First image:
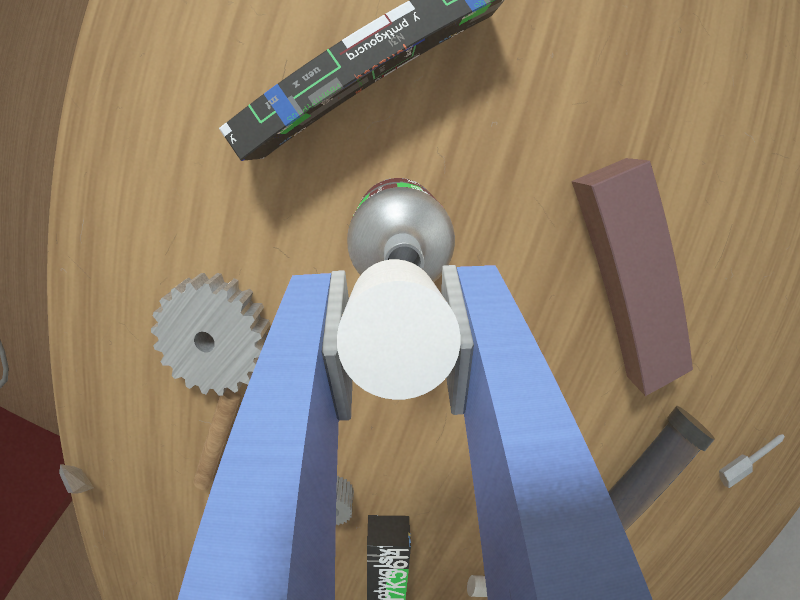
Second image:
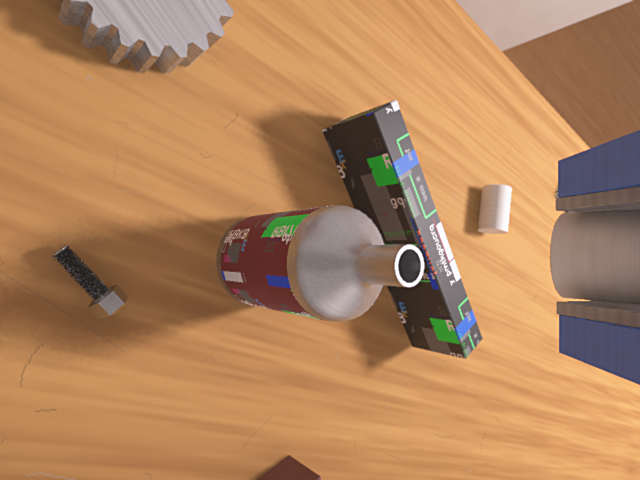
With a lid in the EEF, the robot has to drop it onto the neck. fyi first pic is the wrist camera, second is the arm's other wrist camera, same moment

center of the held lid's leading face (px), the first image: (394, 302)
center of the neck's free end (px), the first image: (404, 262)
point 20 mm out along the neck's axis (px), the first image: (407, 284)
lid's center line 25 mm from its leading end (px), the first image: (398, 339)
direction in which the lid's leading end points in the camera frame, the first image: [-0.03, -0.19, 0.98]
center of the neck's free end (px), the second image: (409, 265)
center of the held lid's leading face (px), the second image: (564, 255)
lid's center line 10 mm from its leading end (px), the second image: (626, 256)
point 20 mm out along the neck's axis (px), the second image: (478, 268)
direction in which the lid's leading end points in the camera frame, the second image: [-0.70, 0.00, 0.71]
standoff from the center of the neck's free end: 0.037 m
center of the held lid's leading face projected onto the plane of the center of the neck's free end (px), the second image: (415, 253)
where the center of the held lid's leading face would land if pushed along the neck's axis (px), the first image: (392, 256)
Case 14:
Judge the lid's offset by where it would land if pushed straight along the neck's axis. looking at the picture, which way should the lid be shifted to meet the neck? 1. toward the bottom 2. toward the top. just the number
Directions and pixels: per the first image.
1
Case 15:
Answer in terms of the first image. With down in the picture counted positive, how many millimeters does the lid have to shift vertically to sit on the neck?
2 mm
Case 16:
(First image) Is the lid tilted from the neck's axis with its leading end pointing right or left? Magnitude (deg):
0 deg
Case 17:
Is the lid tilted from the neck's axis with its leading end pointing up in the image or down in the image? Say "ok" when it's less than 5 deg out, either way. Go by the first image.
down
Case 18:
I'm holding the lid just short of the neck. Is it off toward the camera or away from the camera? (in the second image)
It's off away from the camera.
